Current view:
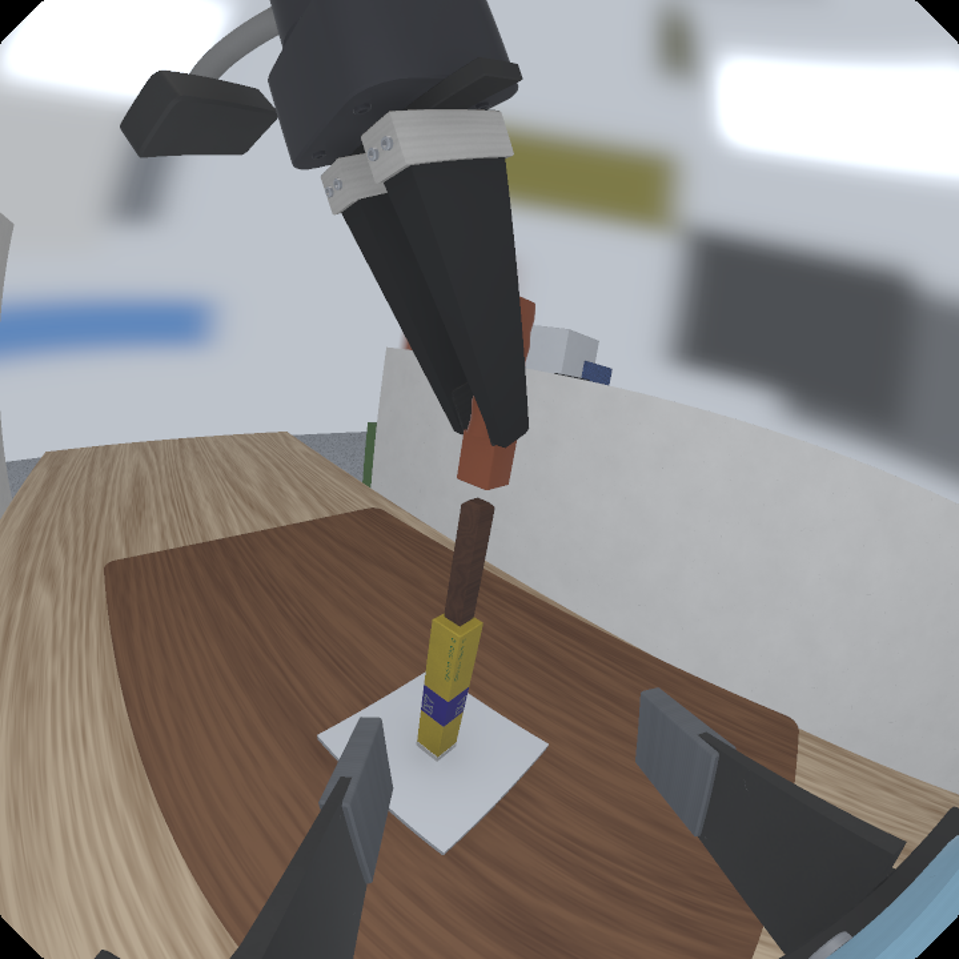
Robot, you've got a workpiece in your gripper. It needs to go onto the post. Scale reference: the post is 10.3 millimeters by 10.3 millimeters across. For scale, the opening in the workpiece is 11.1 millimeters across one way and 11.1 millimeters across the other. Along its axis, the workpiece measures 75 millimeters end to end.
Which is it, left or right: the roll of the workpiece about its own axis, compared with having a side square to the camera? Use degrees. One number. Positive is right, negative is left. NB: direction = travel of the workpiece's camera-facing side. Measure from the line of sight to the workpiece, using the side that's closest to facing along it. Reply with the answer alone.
-35
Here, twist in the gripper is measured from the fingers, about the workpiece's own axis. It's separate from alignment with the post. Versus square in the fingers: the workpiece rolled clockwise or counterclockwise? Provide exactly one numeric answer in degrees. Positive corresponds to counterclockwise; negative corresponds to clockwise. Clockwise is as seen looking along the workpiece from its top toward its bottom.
11
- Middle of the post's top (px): (479,501)
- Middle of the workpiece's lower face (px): (482,481)
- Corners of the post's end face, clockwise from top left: (468,500), (477,497), (489,502), (480,505)
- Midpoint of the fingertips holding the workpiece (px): (491,433)
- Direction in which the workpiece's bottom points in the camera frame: [-0.16, 0.94, 0.29]
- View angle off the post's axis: 70°
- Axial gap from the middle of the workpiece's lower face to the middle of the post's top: 9 mm
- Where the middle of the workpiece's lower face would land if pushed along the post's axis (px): (479,501)
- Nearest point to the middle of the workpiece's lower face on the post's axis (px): (482,481)
